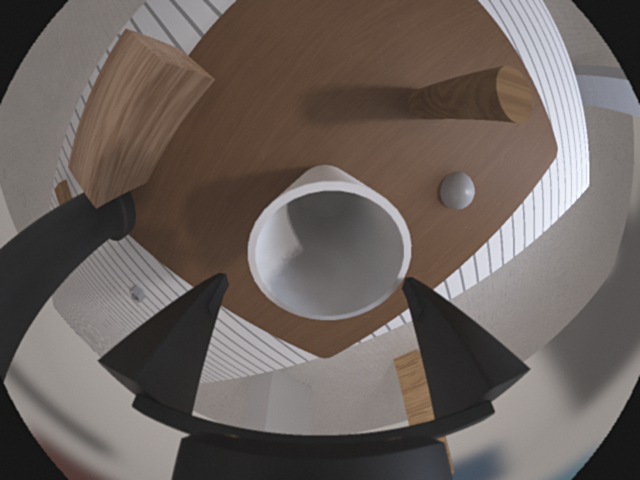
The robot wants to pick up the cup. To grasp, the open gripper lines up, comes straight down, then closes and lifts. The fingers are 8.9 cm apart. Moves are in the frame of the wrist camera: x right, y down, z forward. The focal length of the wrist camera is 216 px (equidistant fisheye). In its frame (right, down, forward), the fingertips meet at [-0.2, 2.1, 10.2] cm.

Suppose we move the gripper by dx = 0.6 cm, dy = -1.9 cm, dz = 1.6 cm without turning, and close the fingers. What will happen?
It's held firmly, and lifts cleanly.

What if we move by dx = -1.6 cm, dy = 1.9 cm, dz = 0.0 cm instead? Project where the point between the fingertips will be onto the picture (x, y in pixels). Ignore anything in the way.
[284, 320]

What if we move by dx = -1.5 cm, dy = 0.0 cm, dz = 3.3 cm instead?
[293, 272]
